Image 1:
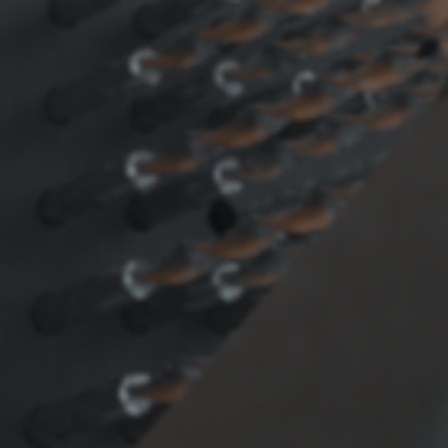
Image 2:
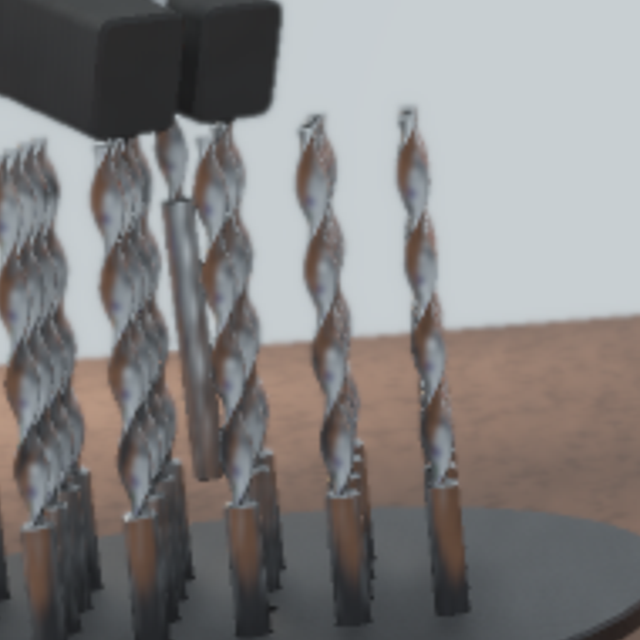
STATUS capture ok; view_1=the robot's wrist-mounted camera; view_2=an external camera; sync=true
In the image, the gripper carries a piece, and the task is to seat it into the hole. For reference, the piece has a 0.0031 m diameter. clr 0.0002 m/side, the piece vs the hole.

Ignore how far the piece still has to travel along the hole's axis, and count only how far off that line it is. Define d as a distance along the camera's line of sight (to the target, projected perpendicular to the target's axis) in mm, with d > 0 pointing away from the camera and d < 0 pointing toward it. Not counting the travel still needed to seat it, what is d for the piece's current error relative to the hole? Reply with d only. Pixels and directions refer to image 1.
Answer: -7.8
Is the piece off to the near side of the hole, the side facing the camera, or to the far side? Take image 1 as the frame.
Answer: near
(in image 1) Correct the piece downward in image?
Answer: No
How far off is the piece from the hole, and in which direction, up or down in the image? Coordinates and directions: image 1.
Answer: 1.2 mm down
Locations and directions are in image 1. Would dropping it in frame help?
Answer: No
